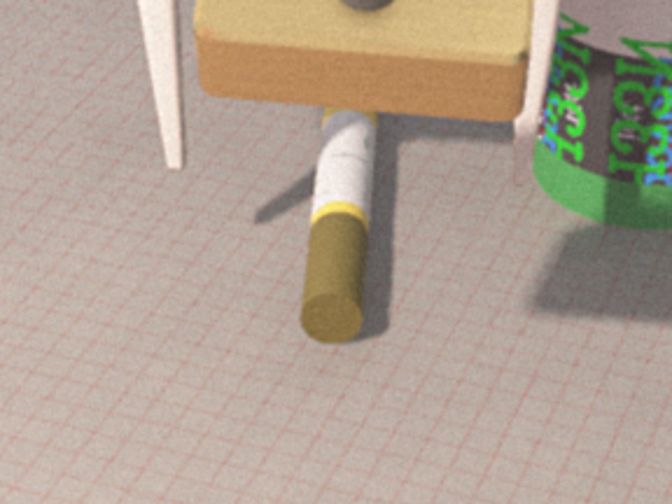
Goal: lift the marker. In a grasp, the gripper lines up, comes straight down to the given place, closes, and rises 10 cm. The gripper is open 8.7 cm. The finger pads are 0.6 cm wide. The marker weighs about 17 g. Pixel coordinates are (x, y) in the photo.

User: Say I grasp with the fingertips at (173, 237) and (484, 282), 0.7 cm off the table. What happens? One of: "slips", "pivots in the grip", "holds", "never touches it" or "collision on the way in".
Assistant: holds
